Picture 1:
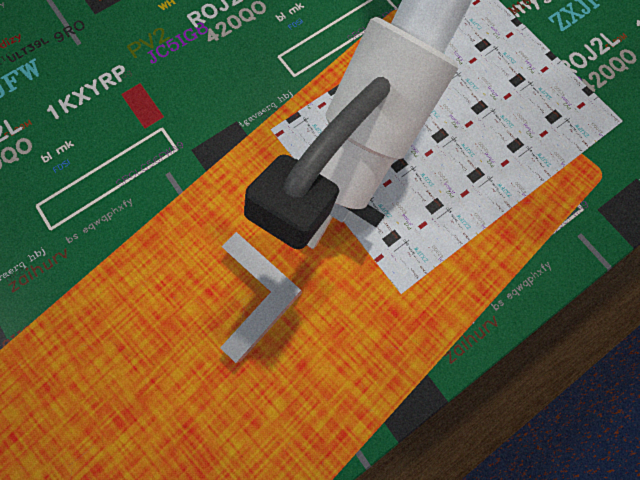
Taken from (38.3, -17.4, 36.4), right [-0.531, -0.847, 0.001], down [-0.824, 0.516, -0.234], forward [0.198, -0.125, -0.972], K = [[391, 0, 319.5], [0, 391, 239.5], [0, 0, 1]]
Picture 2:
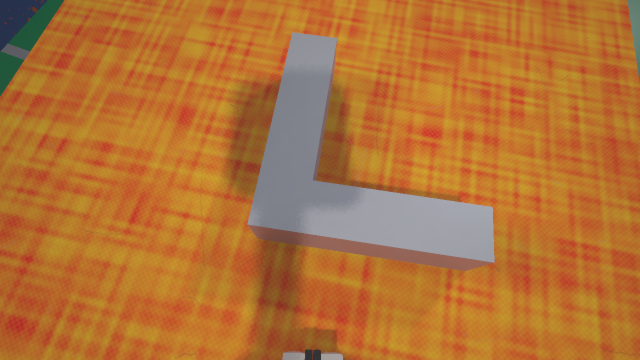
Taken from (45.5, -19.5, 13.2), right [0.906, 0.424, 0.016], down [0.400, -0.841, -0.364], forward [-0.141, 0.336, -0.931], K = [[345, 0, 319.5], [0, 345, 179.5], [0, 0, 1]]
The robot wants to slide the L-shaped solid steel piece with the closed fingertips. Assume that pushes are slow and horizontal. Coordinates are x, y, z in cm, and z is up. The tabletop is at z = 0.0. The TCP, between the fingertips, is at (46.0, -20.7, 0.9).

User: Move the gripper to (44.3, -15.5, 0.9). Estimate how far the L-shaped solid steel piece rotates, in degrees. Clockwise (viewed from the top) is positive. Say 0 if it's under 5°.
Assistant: 0
